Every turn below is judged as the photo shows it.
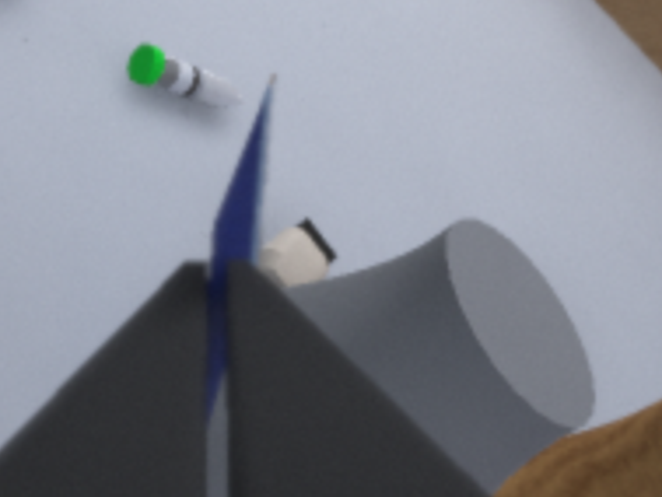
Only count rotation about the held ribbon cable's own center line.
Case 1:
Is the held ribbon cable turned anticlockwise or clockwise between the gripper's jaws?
Clockwise
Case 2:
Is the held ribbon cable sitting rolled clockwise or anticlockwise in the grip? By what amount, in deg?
4° clockwise
